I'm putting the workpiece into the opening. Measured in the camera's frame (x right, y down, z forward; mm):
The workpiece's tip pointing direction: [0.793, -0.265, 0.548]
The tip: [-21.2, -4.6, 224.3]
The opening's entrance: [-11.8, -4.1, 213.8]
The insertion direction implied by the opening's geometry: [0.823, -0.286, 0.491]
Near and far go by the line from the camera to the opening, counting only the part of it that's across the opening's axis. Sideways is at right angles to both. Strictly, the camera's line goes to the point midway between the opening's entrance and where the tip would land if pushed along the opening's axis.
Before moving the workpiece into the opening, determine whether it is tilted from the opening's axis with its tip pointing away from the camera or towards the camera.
Away

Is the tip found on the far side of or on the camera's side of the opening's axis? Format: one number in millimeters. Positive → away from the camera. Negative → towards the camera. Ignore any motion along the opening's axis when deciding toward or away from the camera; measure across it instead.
+14

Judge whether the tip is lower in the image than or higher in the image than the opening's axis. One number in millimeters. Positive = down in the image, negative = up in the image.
-3

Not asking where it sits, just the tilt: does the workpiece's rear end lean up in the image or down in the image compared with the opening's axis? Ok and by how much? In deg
Up, 1°
